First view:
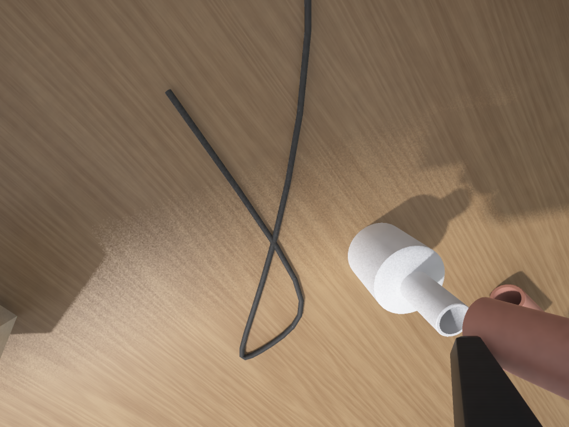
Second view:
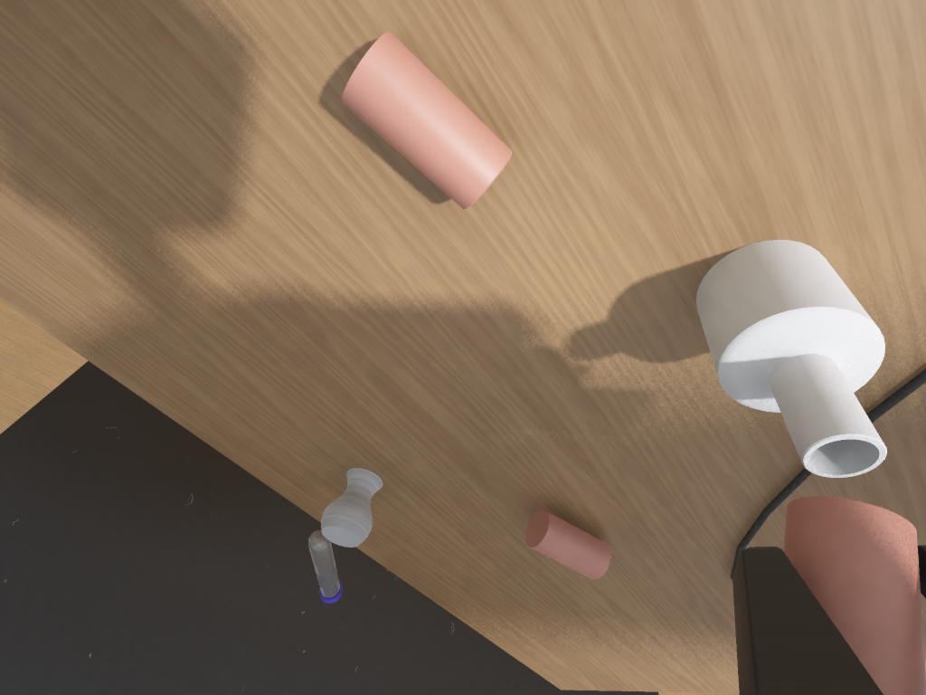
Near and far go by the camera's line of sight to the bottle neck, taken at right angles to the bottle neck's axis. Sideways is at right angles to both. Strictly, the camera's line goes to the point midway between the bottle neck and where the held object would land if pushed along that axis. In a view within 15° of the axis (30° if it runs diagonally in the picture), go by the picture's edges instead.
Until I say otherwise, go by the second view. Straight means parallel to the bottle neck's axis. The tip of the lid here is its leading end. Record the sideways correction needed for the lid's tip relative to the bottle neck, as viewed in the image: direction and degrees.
Left, 20°
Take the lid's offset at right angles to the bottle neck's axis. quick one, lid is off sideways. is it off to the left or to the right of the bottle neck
to the left
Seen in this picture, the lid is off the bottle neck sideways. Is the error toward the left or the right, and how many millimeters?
Toward the left, 3.1 mm
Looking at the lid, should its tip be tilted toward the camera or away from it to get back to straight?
away
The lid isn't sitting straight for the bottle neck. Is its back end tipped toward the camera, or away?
Away
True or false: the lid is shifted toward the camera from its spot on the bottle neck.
False
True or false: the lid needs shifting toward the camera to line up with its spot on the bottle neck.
True
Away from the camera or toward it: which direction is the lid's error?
Away from the camera.
